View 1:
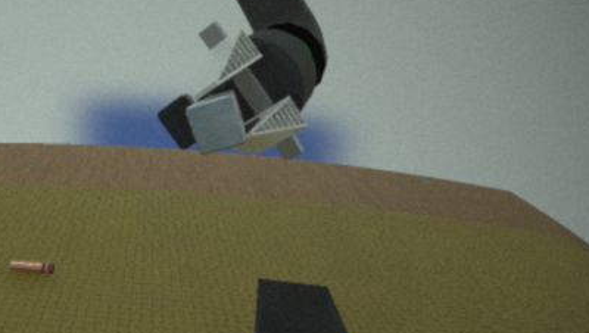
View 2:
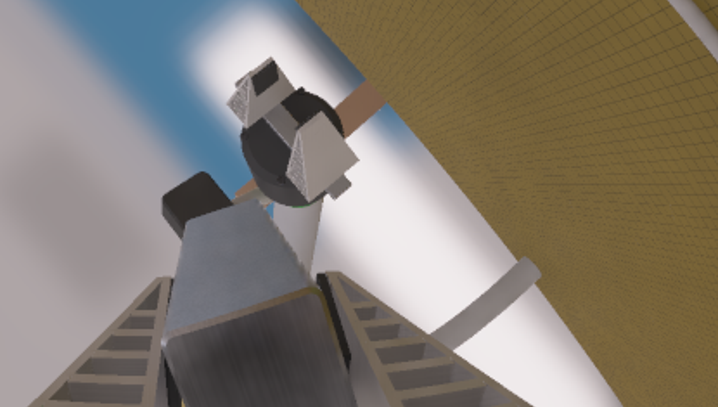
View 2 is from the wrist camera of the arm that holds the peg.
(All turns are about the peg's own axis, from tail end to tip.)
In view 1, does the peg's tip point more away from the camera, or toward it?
toward

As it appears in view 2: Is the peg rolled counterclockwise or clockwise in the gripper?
counterclockwise
